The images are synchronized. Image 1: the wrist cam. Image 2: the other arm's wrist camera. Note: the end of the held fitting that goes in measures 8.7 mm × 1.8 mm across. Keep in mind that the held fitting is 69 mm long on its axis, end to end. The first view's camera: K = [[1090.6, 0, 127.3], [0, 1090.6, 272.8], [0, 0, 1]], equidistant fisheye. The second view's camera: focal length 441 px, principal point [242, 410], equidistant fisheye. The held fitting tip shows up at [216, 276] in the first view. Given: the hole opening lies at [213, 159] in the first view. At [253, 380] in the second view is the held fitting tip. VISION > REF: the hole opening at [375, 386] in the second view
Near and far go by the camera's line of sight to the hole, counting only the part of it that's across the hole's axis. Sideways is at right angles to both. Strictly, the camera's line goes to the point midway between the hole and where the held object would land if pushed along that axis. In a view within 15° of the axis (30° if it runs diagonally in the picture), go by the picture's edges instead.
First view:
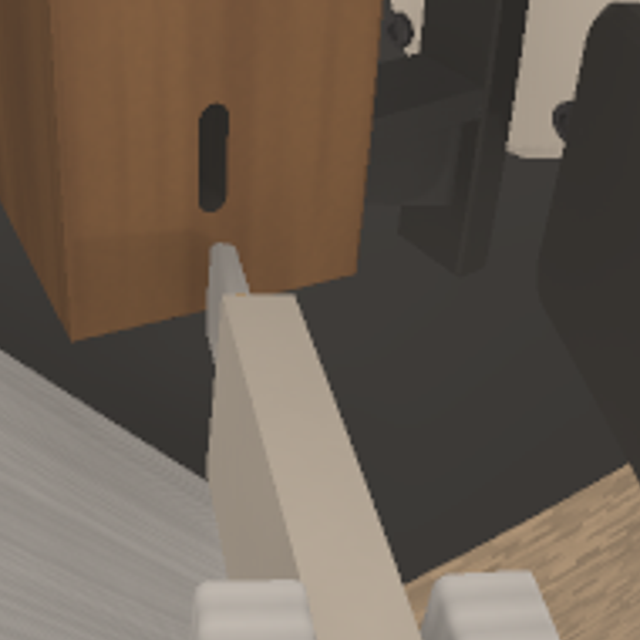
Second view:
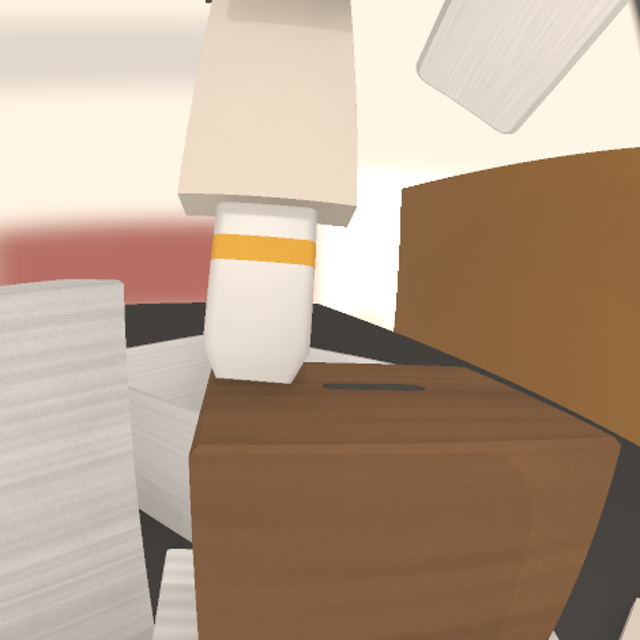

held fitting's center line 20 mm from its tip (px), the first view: [261, 434]
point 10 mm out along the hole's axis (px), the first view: [272, 226]
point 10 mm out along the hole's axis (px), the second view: [382, 267]
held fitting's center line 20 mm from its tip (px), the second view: [270, 160]
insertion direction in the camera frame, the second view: [-0.01, 0.96, 0.28]
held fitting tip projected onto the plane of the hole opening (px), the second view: [253, 386]
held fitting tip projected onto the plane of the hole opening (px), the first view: [214, 273]
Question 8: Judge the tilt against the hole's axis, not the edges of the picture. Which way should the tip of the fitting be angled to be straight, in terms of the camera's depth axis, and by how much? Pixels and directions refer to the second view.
Away from the camera, 16°
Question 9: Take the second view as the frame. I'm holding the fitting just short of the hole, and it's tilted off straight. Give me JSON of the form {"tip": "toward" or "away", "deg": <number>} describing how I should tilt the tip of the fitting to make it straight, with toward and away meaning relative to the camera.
{"tip": "away", "deg": 16}
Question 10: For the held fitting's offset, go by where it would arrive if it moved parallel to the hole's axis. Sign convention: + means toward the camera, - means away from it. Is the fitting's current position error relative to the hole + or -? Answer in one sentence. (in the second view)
The error is +.
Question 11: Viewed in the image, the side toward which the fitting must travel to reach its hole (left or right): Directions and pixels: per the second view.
Right
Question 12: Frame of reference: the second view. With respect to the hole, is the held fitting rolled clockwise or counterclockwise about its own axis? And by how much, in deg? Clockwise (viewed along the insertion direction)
4° clockwise
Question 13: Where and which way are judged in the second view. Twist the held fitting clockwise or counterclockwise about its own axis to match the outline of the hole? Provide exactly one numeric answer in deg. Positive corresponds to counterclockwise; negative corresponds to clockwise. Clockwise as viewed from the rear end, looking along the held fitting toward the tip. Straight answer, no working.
4
